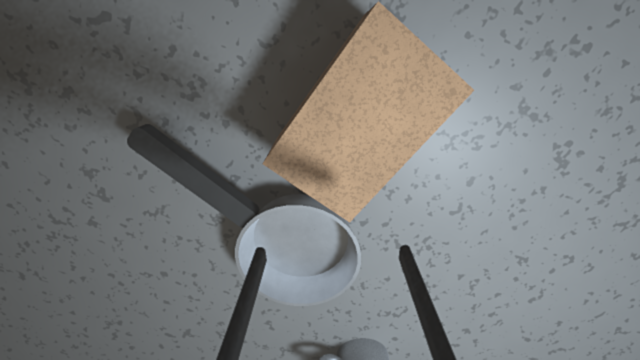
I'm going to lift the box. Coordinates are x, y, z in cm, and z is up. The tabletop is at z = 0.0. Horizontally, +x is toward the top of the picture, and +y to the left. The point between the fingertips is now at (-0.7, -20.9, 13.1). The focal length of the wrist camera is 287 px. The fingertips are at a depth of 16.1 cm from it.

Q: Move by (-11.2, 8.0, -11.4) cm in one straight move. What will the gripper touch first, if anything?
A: Nothing

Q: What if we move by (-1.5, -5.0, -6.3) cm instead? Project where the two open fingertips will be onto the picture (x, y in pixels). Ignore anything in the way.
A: (346, 218) and (442, 216)

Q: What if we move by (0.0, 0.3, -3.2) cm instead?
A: (271, 222) and (382, 220)

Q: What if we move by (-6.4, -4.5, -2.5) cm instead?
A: (340, 303) and (442, 302)

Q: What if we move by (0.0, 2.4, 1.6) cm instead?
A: (214, 273) and (358, 272)
